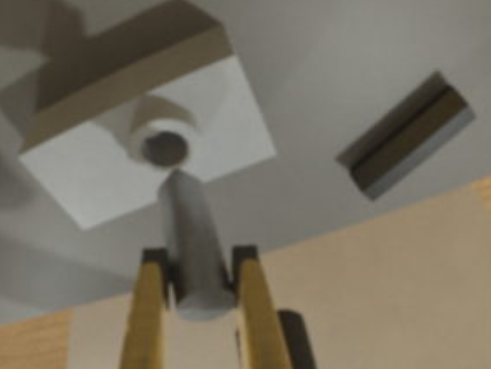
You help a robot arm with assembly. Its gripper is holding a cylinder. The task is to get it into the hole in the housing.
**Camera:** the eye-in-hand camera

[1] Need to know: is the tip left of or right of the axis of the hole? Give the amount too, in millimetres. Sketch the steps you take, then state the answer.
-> Tip at [176, 174], hole at [165, 151]
Gap along the axis ≈ 9.0 mm
Pushed straight in, it lands at [175, 160]
Its miss has a component of 10.2 px right
Scale that way ≈ 2.37 px/mm
Offset = 10.2 / 2.37 = 4.3 mm
=> Right, 4.3 mm
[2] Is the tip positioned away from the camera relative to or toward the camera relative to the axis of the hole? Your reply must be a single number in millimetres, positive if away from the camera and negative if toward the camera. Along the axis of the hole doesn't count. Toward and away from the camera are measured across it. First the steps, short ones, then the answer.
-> Tip at [176, 174], hole at [165, 151]
Gap along the axis ≈ 9.0 mm
Pushed straight in, it lands at [175, 160]
Its miss has a component of 9.7 px away from the camera
Scale that way ≈ 1.87 px/mm
Offset = 9.7 / 1.87 = 5.2 mm
=> 5.2
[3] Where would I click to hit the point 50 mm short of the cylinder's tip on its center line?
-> [198, 272]
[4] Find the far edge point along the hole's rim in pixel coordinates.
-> [166, 169]
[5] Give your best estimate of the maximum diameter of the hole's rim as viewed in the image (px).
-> 47 px
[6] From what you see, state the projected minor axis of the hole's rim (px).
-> 37 px
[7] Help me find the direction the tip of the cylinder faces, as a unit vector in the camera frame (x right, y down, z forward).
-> [-0.21, -0.68, 0.70]
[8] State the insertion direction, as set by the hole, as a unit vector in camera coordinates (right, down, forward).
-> [-0.12, -0.69, 0.72]
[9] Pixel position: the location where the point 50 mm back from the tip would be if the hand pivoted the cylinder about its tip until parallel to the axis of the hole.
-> [184, 273]
